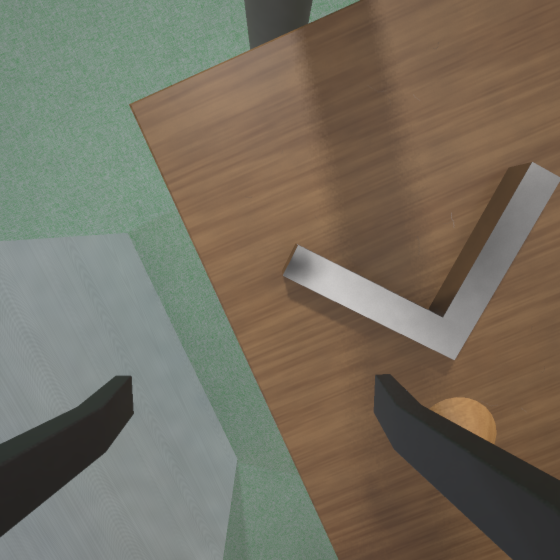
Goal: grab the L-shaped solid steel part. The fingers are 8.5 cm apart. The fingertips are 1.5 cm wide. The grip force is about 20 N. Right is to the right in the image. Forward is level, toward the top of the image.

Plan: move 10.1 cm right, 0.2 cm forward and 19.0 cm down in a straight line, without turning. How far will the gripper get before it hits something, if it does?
About 18.8 cm
